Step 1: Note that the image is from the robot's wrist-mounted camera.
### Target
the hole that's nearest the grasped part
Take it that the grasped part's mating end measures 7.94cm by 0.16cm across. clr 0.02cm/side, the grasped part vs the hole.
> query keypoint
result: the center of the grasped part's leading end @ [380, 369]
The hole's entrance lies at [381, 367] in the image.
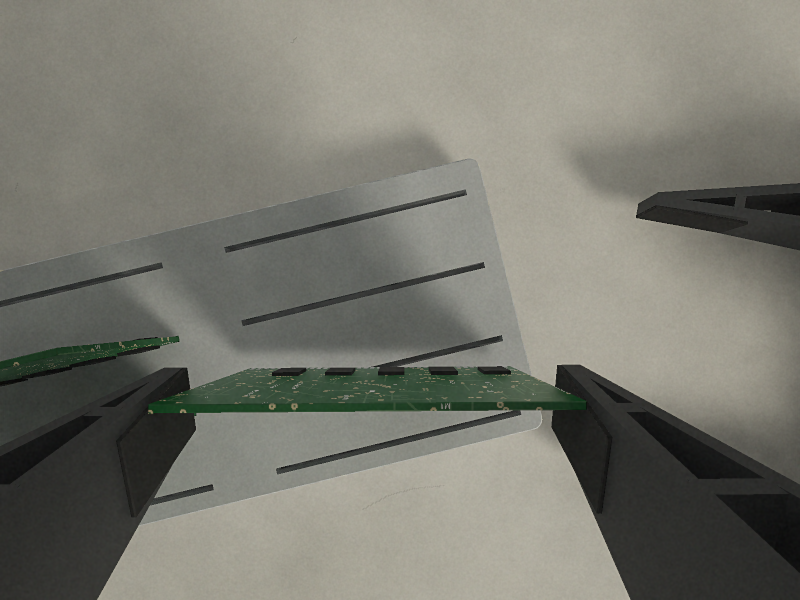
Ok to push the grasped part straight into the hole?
Not yet. Twist the grasped part 13.2° counterclockwise, as seen from its tail end. Then push it straight in.

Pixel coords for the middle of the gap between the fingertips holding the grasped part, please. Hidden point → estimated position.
[373, 397]

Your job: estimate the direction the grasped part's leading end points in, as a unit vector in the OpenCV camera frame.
[0.00, 0.03, 1.00]

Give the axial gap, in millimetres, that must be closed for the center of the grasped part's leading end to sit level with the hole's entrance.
Hard to tell when looking along the axis: about 0 to 10 mm. A side view would help.

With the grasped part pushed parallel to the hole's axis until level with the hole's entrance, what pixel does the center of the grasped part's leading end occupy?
[381, 367]

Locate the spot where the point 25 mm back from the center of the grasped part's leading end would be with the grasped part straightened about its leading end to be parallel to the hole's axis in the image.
[376, 379]
